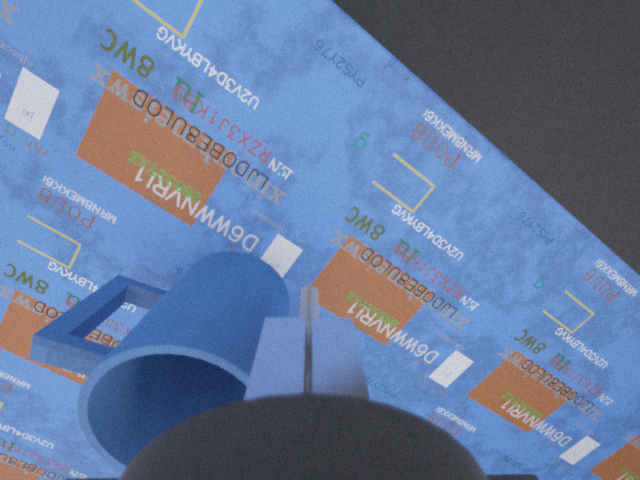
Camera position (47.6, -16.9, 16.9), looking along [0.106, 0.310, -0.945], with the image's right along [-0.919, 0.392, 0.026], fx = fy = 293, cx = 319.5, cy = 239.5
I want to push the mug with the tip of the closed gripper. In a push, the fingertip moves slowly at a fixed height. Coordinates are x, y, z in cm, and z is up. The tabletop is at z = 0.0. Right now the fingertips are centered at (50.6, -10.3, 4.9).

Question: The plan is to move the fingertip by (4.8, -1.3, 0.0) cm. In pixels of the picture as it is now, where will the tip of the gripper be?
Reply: (203, 317)

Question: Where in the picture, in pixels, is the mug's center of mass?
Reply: (205, 335)

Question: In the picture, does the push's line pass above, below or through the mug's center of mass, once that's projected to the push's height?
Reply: Above it

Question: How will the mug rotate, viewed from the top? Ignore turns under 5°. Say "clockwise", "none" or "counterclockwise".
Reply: counterclockwise
